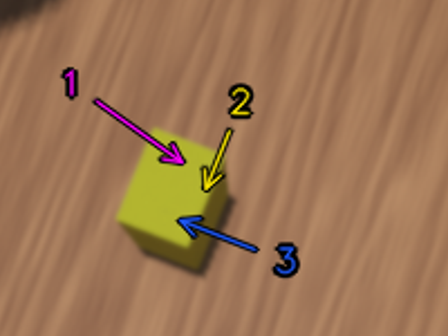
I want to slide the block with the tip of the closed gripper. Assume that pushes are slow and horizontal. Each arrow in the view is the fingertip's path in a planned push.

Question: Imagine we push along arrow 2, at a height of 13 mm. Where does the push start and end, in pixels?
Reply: From [229, 130] to [206, 188]

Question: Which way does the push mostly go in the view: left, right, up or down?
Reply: down

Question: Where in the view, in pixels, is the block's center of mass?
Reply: [177, 204]

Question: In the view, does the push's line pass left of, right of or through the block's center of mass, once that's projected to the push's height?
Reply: Right of it

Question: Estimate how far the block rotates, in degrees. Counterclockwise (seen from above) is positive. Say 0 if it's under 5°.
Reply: -26
